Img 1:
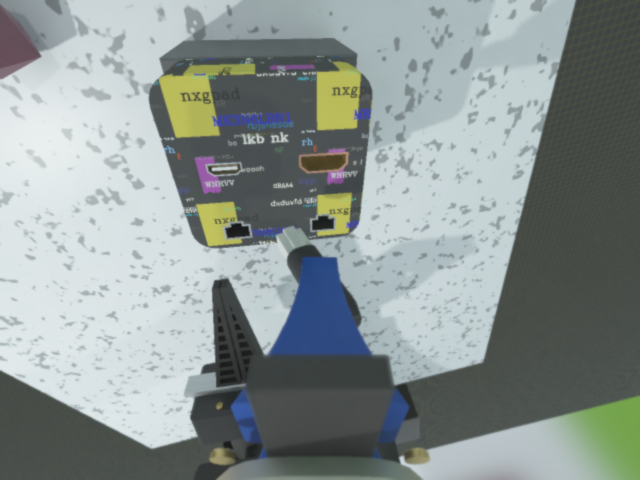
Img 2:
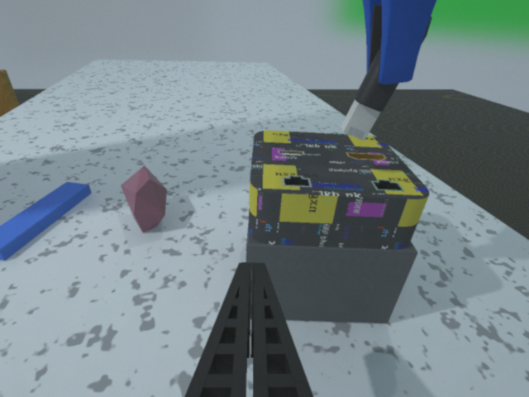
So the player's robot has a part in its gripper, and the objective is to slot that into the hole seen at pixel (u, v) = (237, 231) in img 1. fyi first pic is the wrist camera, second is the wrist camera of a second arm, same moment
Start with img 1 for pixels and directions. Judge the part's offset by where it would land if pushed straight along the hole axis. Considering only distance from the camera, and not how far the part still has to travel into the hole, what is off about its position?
It is too close to the camera
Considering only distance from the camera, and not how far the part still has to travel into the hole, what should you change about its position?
Move it farther from the camera
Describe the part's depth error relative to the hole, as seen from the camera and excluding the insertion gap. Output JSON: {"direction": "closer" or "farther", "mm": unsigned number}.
{"direction": "closer", "mm": 14}
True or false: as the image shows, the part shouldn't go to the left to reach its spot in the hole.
False
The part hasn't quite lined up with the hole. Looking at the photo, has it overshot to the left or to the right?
It has overshot to the right.
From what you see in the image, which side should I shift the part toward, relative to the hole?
The left
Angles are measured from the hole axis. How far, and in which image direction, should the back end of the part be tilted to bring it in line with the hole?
17° to the left
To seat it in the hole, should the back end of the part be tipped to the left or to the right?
left
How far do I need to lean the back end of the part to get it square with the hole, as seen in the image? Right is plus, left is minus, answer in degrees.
-17°
